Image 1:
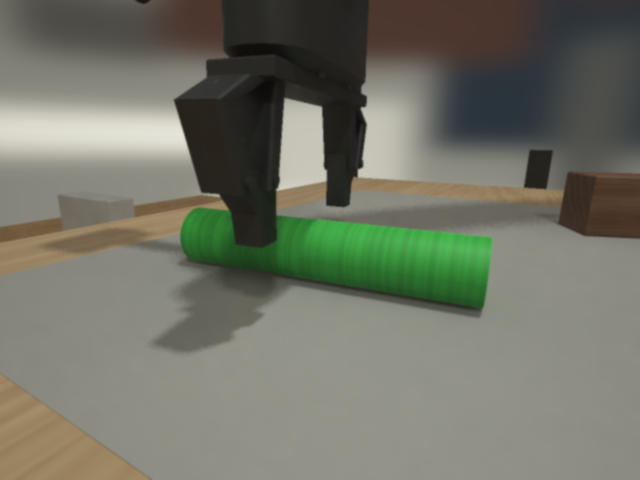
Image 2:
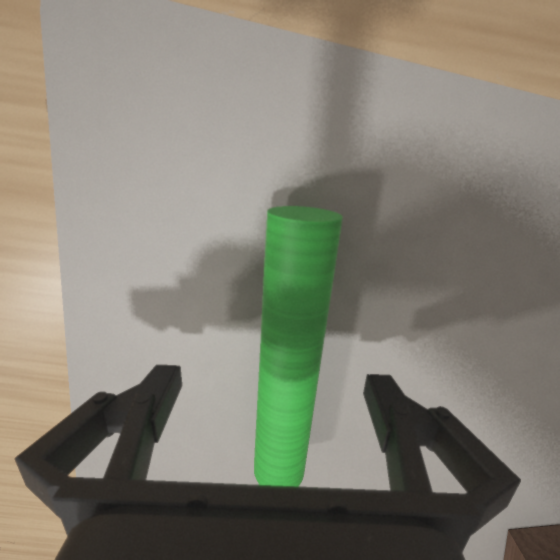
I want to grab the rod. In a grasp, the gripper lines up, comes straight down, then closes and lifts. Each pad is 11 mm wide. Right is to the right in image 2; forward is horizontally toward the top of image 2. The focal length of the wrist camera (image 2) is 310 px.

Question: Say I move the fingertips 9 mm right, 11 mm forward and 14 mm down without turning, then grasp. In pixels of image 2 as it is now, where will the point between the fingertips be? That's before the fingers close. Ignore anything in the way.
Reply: [293, 339]

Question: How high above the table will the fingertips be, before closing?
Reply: 17 mm

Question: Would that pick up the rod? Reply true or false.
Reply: true
